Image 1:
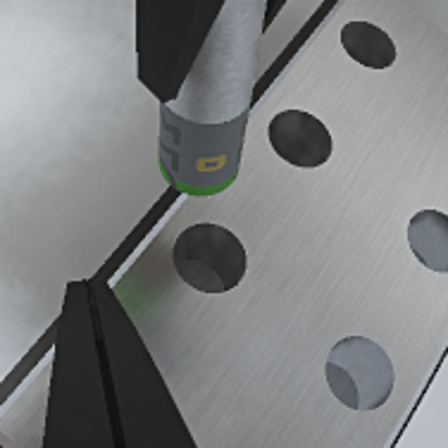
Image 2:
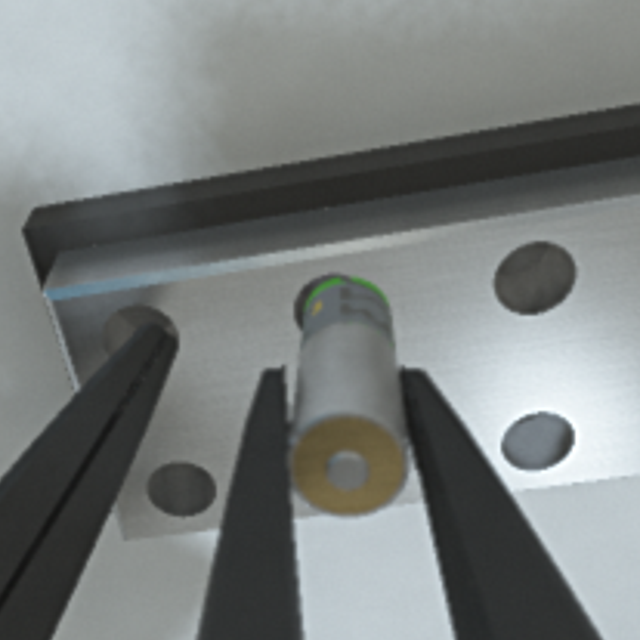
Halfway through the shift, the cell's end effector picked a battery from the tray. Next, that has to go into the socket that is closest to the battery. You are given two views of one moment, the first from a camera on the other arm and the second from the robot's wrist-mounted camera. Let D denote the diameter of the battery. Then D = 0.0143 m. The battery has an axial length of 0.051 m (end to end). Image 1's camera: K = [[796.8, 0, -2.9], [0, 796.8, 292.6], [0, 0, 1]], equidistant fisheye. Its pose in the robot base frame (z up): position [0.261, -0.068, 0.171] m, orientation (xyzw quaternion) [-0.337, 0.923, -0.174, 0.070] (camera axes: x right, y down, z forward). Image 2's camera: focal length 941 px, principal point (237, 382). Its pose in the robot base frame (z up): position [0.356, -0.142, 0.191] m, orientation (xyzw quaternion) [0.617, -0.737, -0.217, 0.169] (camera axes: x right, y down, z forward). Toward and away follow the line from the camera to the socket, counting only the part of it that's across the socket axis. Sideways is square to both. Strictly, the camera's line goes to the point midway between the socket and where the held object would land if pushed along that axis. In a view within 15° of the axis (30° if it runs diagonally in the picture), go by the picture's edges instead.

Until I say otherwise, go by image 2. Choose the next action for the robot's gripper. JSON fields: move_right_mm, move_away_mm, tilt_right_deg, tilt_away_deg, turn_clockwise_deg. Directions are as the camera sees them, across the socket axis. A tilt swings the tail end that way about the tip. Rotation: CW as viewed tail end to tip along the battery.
{"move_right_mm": -2.3, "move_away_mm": 10.1, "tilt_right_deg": 3, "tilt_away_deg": 8, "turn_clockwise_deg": 0}
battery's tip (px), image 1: (199, 162)
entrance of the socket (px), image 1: (210, 257)
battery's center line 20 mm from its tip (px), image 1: (205, 91)
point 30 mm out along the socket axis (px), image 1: (251, 182)
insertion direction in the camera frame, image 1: [0.01, 0.37, 0.93]
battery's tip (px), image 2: (347, 317)
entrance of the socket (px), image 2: (333, 310)
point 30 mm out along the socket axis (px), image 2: (345, 395)
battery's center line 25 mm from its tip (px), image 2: (347, 379)
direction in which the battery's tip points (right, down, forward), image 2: [0.11, -0.41, 0.91]
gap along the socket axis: 22.3 mm
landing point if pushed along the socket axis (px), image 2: (337, 260)
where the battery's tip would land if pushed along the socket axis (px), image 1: (175, 220)
